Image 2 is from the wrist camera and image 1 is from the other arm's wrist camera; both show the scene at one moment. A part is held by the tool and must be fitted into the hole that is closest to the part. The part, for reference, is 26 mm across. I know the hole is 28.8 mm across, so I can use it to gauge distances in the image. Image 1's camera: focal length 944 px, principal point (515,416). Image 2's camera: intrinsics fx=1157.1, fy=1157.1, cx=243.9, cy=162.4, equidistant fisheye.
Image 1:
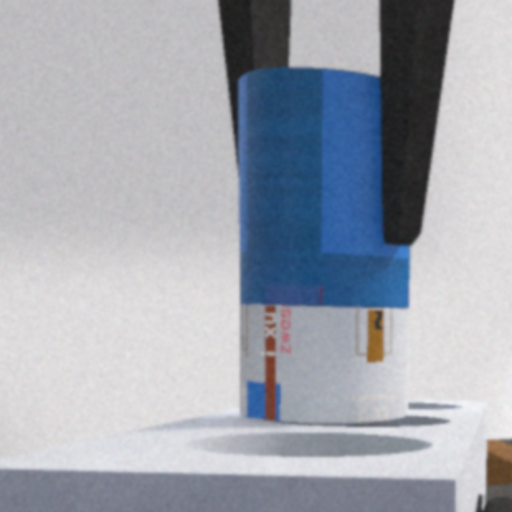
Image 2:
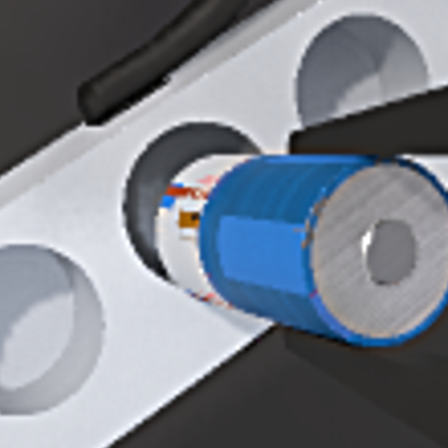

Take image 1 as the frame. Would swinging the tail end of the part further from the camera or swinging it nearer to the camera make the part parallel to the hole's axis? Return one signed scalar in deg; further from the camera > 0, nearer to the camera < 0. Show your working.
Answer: Tip at (324,414)
50 mm back along its center line: (327,86)
If it were straight, that would be at (328,90)
The difference has a component of 4.2 px nearer to the camera
At about 1.74 px/mm, that's 4.2 / 1.74 = 2.4 mm
Its tail end leans asin(2.4 / 50) = 3° that way, so its tip points further from the camera
Answer: 3
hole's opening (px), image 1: (361,419)
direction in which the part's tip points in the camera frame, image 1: [-0.03, 0.99, 0.12]
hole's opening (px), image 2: (202,205)
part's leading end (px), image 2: (225,229)
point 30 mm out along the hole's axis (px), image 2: (280,220)
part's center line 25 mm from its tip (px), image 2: (296,239)
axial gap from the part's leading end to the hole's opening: 0.7 mm
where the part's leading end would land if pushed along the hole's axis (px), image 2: (223,228)
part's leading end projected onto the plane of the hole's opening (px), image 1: (324,419)
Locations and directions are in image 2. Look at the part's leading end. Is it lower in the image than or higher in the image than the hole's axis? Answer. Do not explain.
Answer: lower
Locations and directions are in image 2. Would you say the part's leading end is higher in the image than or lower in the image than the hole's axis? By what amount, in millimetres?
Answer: 3.2 mm lower
